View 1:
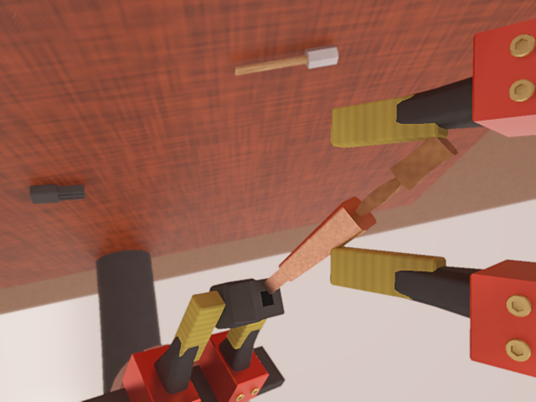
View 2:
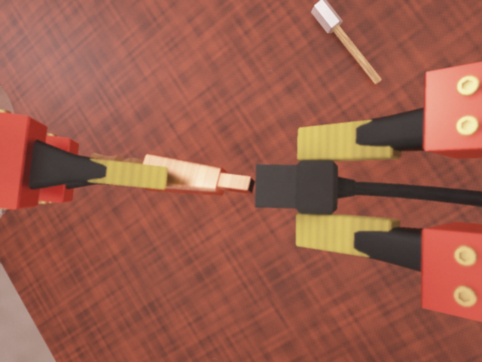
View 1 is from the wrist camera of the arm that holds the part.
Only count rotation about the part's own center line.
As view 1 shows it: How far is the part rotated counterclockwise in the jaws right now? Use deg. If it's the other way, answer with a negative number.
13

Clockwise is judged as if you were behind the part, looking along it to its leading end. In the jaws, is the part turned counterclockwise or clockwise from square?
Counterclockwise
